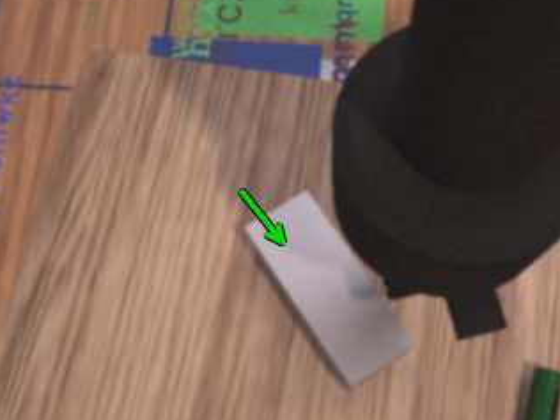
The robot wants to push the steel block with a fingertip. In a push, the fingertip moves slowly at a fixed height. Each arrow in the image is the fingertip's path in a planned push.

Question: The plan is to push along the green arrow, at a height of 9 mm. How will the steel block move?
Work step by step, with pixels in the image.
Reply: The push goes from [242, 192] to [282, 241].
In the image, it goes mostly down.
The center of mass is at [328, 293].
The push's line passes through the center of mass.
Pushing down, through the center of mass, slides it with almost no turn.
Answer: It slides along with almost no turn.
